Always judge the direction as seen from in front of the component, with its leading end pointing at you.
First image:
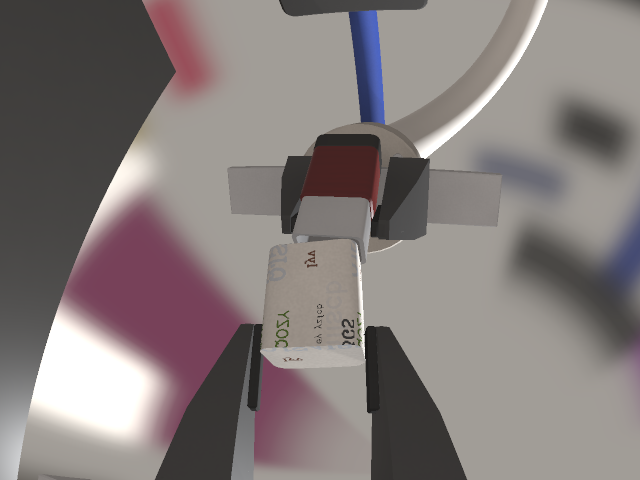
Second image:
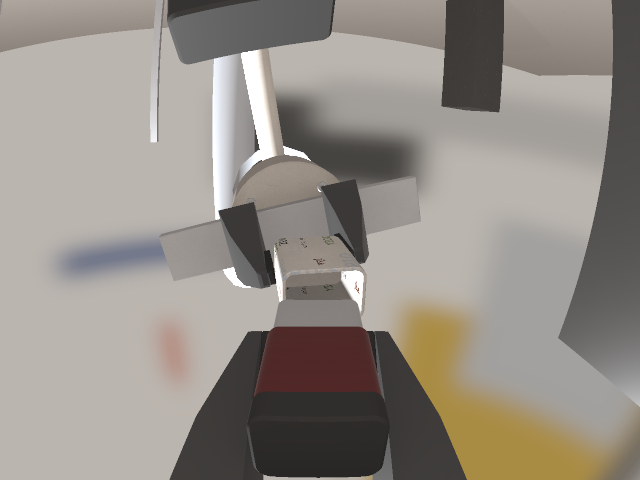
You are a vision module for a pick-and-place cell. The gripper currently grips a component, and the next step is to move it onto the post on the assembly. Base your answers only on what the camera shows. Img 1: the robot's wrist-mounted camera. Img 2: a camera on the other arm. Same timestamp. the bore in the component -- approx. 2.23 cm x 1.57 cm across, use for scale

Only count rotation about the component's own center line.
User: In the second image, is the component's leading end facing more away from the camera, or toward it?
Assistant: Toward
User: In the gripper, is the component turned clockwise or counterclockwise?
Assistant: Clockwise
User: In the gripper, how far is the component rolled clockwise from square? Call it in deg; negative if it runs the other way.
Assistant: 11
